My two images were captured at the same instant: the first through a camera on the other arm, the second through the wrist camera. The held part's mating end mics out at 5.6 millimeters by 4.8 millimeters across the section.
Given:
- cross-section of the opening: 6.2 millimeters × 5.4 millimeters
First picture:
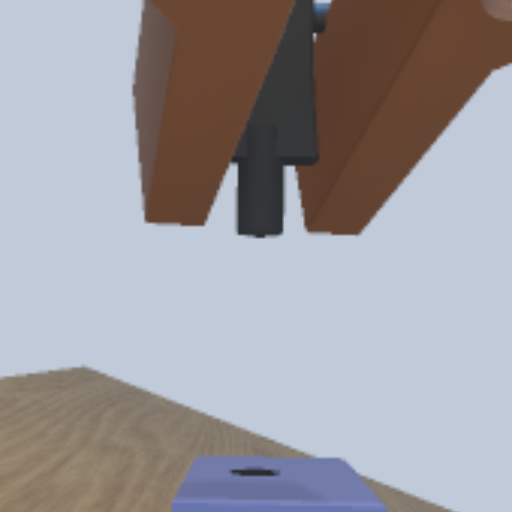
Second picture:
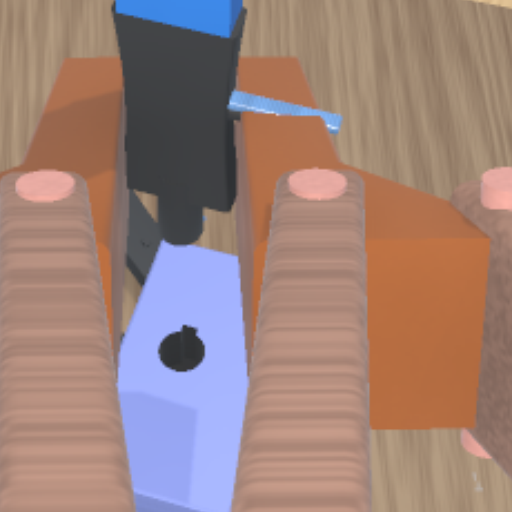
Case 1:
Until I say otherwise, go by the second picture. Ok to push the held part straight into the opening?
Yes. It's lined up and straight, so slide it straight in.
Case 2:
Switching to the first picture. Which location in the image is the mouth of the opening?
[254, 472]
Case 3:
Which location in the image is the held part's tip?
[259, 233]
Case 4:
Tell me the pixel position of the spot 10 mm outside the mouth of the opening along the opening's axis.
[256, 376]
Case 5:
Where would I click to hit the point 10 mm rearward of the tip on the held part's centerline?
[261, 133]
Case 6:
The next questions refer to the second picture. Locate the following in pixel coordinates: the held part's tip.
[180, 228]
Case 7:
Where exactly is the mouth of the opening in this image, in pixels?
[181, 351]
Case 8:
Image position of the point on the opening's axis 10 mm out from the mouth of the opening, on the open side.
[181, 303]
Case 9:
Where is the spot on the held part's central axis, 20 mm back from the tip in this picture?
[179, 102]
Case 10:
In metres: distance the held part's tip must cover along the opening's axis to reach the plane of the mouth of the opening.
0.0246 m
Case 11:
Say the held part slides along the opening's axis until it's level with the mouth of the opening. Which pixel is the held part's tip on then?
[181, 352]
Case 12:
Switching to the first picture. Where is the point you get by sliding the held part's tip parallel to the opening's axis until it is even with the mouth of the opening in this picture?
[255, 472]
